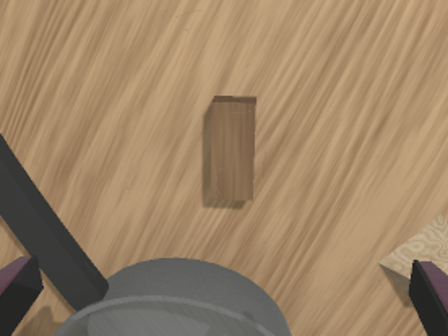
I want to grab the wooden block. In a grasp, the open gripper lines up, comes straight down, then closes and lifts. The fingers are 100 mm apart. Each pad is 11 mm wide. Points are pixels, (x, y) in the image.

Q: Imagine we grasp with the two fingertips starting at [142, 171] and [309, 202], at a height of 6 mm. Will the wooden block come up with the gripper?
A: Yes
